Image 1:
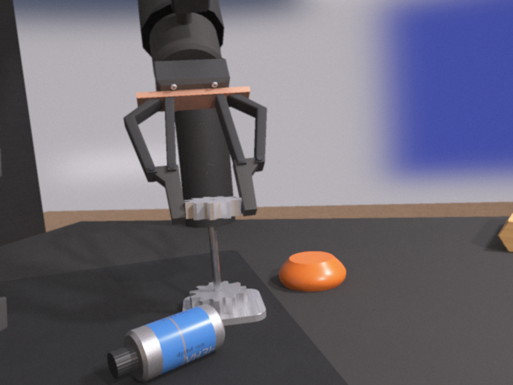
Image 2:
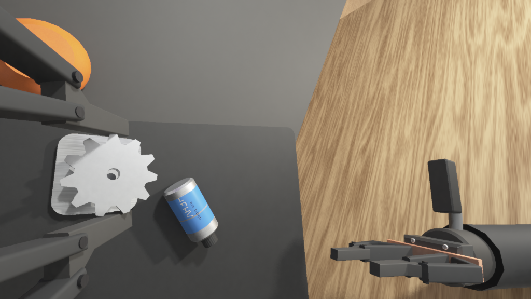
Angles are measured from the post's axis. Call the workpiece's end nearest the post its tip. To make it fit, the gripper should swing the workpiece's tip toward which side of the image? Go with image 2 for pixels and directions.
Left
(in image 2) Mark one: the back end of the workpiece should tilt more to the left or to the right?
right
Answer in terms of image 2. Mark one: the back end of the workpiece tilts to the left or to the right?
left
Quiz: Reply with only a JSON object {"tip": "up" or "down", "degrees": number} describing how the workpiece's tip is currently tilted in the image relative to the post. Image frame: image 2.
{"tip": "down", "degrees": 2}
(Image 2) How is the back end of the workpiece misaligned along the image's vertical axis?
Tilted up
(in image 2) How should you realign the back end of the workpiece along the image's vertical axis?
Tilt it down
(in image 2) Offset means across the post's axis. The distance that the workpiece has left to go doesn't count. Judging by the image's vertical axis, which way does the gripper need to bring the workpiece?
Down
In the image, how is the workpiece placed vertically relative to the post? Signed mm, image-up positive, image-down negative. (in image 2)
+1.9 mm
